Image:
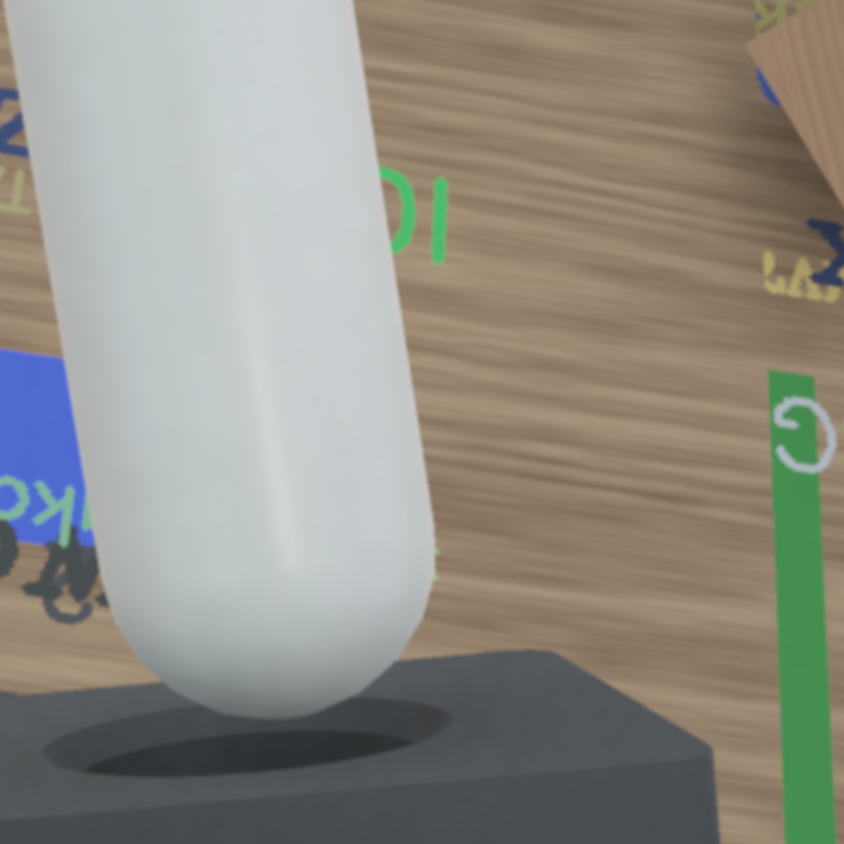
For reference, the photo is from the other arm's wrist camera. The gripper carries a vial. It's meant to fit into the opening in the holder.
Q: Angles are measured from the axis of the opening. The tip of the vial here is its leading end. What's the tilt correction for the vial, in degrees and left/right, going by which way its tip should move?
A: 4° left

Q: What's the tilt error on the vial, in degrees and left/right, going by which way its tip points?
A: 4° right

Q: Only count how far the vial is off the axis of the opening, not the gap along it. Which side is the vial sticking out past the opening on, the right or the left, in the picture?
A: right

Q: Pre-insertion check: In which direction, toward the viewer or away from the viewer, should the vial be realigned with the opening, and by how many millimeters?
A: Away from the viewer, 7 mm

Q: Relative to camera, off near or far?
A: Near
